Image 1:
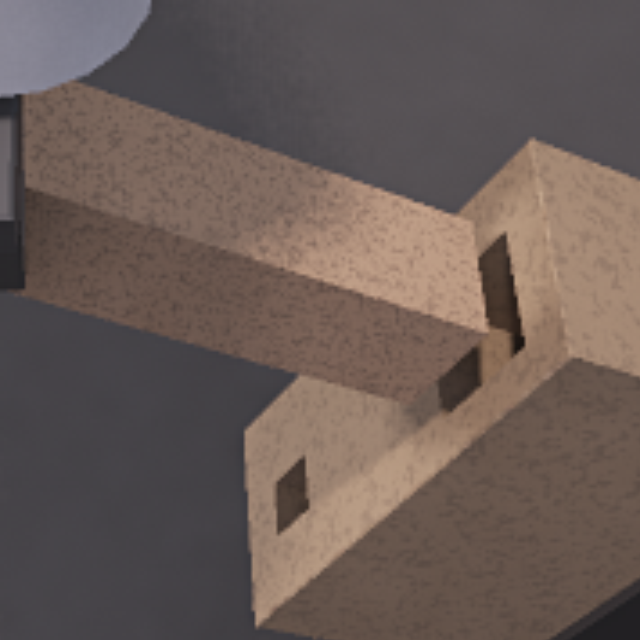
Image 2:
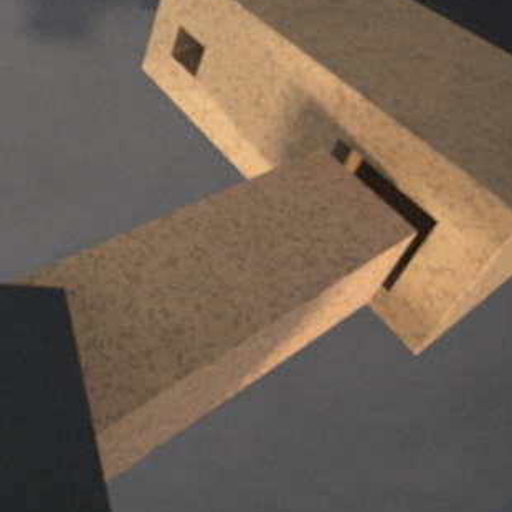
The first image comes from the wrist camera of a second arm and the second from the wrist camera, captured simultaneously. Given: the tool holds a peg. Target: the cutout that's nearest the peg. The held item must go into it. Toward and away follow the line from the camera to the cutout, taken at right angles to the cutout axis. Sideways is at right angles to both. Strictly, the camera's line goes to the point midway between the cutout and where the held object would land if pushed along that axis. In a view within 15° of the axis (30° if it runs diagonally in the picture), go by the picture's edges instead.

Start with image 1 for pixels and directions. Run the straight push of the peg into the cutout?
Yes. It's lined up and straight, so push it straight in.
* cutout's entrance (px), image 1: (473, 325)
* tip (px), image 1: (440, 314)
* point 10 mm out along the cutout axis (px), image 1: (422, 310)
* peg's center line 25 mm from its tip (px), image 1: (305, 271)
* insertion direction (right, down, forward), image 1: [0.84, 0.23, 0.50]
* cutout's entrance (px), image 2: (363, 213)
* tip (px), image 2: (345, 222)
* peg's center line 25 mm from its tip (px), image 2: (263, 267)
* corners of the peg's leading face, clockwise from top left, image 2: (322, 147), (417, 231), (369, 300), (287, 214)
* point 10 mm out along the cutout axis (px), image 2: (334, 229)
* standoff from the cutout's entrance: 6 mm
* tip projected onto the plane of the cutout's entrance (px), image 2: (363, 211)
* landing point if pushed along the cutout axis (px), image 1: (473, 324)
